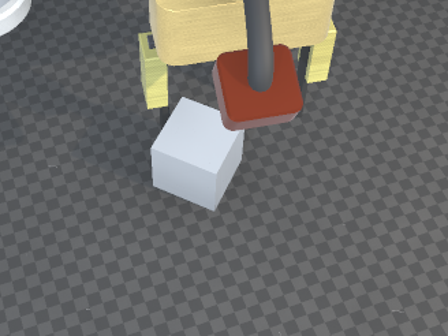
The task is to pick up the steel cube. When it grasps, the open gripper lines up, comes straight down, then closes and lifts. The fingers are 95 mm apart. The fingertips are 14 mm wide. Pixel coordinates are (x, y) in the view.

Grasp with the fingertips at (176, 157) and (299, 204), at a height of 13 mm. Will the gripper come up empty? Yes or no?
Yes
